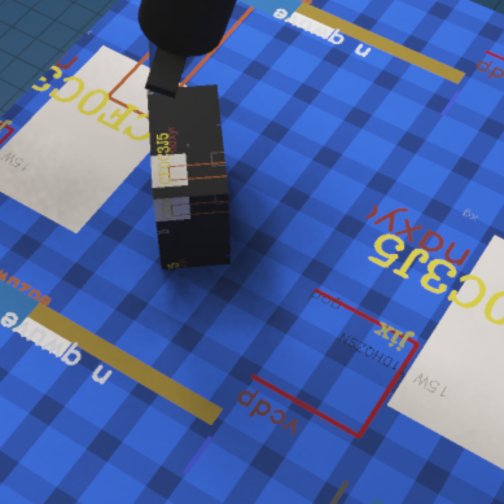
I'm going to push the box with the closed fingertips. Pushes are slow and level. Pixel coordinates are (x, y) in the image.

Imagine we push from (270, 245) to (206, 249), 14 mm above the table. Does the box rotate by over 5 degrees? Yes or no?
Yes

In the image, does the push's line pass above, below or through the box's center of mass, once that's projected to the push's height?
Below it

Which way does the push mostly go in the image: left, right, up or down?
left
